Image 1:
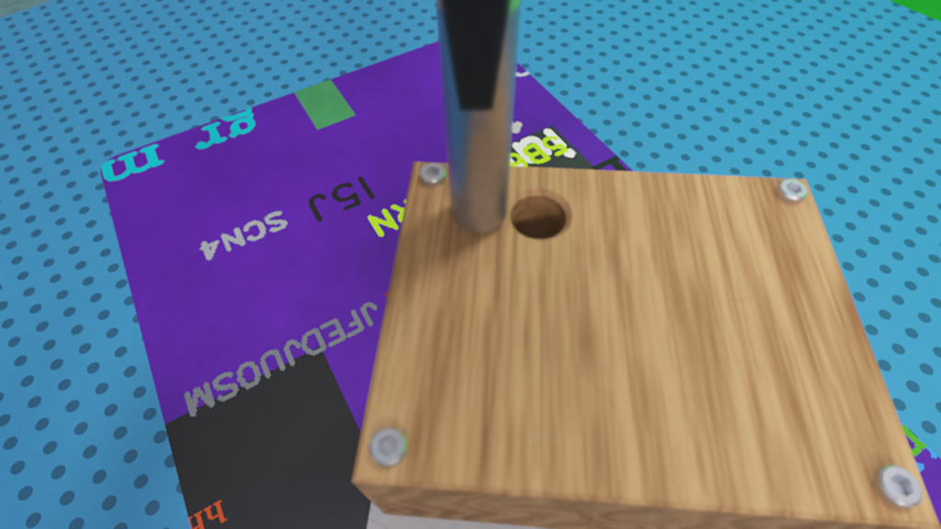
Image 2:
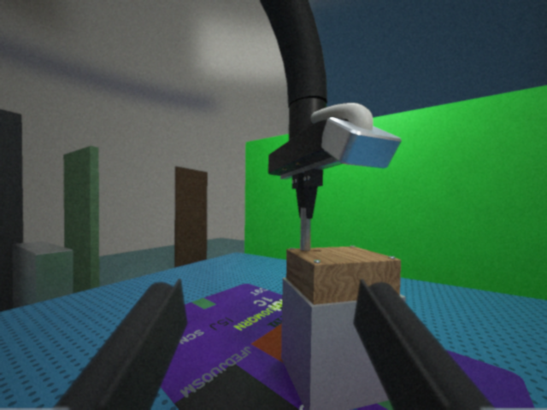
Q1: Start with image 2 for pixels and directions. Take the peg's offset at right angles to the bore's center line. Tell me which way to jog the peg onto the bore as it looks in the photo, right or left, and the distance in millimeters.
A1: Right, 11 millimeters
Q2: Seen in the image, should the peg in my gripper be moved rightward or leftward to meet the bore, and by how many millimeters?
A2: Rightward, 11 mm
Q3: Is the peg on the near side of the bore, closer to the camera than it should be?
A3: Yes
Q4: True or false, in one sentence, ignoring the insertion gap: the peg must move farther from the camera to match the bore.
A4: True, it must move farther from the camera.
